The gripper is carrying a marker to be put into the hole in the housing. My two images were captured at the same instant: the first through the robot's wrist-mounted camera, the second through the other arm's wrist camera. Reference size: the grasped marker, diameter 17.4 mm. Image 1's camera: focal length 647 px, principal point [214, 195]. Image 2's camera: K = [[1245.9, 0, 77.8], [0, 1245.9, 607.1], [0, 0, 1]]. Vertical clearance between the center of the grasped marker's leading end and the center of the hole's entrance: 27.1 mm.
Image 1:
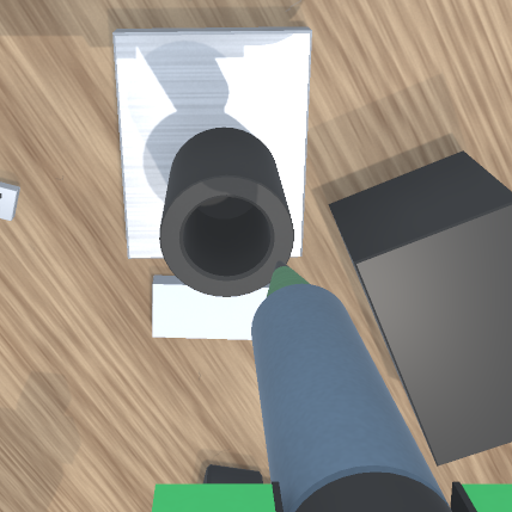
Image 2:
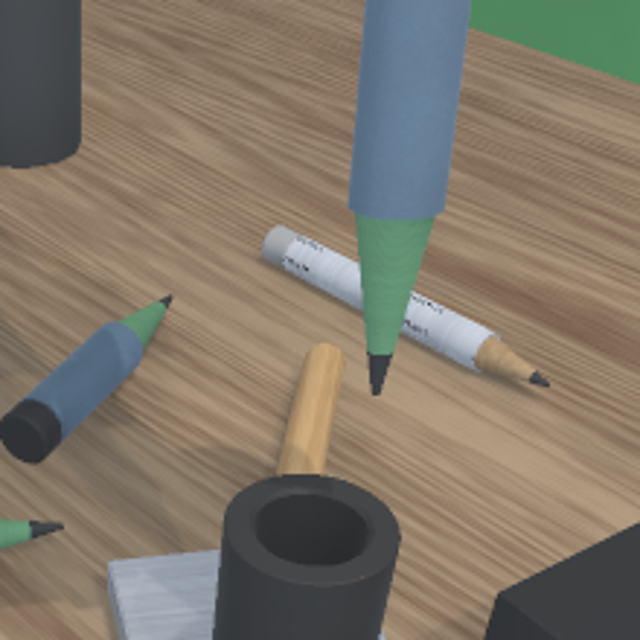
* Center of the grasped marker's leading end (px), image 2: [375, 394]
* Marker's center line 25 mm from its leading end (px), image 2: [388, 271]
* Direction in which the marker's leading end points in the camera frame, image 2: [0.03, 0.83, 0.55]
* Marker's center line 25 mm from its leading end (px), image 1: [292, 304]
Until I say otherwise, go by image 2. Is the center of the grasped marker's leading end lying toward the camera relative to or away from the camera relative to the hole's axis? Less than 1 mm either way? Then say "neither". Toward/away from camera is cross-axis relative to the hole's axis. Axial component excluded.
Away
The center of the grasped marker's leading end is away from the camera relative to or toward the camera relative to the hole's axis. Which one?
Away
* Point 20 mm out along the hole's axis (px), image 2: [324, 447]
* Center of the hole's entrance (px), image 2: [311, 525]
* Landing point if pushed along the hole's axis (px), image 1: [270, 217]
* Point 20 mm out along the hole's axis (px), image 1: [228, 274]
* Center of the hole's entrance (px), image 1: [226, 239]
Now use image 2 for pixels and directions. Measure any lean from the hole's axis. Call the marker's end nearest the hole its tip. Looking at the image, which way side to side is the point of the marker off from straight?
Right
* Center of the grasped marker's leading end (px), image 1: [279, 264]
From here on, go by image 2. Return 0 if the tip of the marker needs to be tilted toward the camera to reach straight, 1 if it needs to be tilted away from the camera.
1
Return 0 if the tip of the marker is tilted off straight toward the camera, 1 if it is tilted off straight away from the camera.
0
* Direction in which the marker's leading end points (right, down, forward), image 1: [0.00, -0.21, 0.98]
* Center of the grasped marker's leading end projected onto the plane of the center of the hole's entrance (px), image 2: [355, 501]
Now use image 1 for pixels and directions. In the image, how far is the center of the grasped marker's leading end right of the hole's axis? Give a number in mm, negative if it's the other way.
12
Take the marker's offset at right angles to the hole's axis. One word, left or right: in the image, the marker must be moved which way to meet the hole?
left
